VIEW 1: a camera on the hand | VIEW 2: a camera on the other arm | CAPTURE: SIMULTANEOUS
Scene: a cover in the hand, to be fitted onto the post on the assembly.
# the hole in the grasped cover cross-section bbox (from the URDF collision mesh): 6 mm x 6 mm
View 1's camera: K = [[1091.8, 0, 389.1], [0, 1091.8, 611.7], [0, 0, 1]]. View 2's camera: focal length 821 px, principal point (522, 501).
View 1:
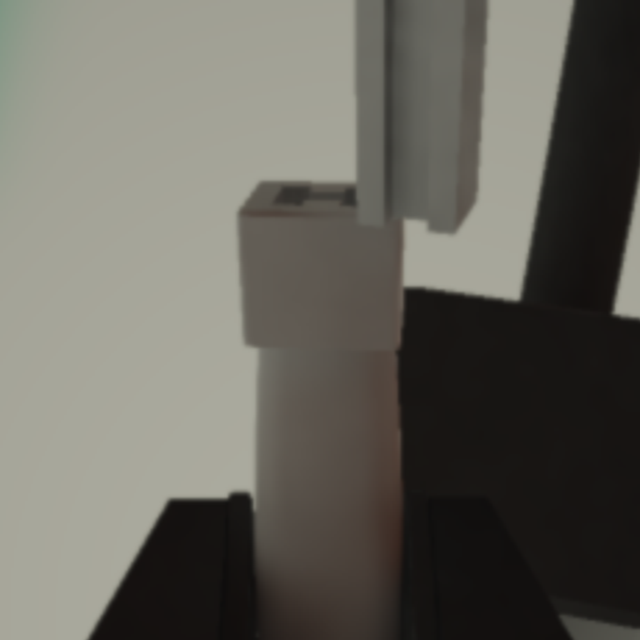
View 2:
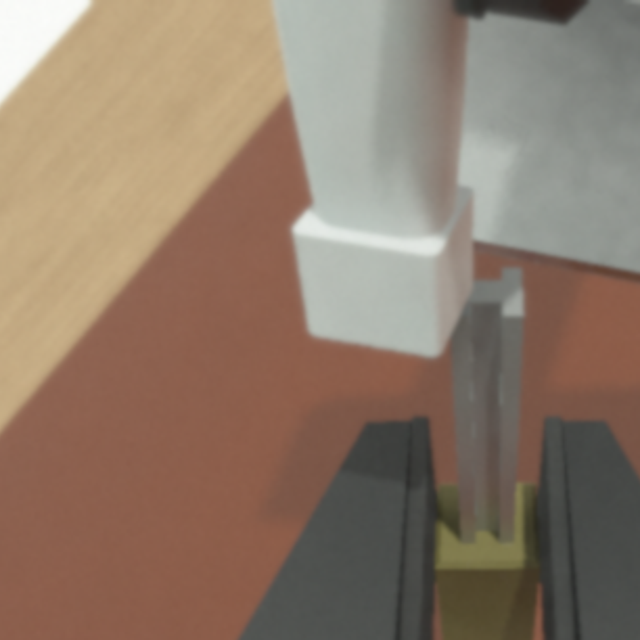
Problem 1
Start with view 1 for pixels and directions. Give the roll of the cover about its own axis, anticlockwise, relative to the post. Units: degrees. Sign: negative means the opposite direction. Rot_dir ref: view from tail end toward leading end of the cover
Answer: -14.3

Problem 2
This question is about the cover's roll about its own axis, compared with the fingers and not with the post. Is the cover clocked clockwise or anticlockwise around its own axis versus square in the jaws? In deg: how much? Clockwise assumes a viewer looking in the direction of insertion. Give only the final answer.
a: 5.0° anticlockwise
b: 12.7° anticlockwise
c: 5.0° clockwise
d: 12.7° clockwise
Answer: a

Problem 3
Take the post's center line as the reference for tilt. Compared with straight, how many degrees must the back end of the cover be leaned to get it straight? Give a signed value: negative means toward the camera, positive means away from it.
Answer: +8.1°

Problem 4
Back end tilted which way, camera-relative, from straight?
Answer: Toward the camera.

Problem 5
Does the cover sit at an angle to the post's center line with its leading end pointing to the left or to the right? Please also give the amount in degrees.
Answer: right, 0.8°

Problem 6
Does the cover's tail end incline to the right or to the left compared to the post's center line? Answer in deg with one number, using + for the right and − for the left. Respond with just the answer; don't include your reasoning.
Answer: -0.8

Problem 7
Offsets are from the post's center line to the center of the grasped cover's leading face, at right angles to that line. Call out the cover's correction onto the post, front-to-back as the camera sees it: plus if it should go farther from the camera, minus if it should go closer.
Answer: -5.2 mm

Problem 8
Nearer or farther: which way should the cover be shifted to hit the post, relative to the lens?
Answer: Nearer
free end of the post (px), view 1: (418, 212)
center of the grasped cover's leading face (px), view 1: (325, 195)
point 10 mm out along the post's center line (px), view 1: (415, 368)
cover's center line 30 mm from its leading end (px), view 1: (330, 606)
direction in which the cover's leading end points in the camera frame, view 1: [0.02, -0.85, -0.52]
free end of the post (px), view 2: (486, 291)
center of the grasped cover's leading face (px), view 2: (394, 311)
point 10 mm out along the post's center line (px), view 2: (485, 176)
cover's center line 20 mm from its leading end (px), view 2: (374, 14)
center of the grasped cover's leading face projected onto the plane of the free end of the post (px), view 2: (395, 319)
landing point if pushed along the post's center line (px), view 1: (324, 182)
